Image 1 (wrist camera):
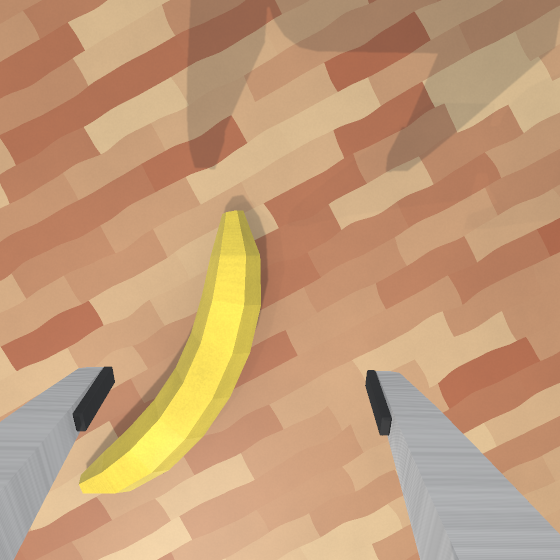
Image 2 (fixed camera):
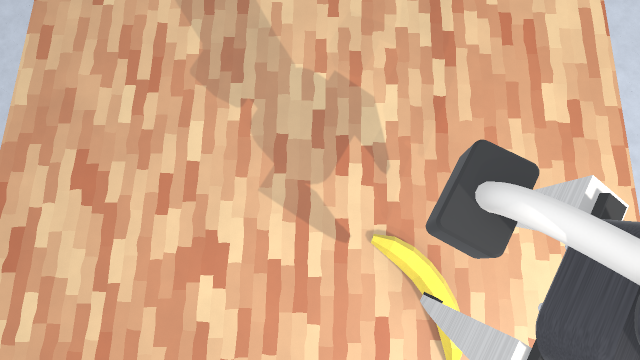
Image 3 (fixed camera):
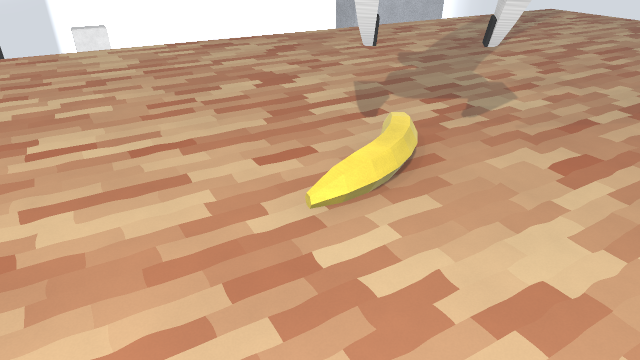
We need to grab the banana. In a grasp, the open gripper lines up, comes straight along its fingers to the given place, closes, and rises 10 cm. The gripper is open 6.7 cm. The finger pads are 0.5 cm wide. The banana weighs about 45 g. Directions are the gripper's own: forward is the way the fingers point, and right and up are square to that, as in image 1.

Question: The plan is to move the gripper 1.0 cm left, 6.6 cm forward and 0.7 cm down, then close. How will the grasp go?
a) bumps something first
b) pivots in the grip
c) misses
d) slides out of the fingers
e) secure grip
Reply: e

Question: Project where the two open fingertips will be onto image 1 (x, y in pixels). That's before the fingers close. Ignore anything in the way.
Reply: [152, 291] and [311, 294]

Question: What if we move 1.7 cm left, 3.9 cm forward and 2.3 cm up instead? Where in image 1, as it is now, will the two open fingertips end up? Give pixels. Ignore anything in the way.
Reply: [97, 245] and [299, 248]

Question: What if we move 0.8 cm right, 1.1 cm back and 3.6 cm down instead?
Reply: [147, 506] and [388, 510]

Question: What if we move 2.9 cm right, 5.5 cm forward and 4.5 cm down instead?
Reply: [243, 384] and [397, 386]

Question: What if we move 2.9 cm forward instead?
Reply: [147, 320] and [349, 323]

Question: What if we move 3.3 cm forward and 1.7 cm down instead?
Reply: [156, 355] and [343, 358]

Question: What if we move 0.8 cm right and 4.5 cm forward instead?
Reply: [182, 299] and [364, 302]

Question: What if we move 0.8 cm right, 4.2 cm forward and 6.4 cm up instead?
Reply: [162, 109] and [387, 113]
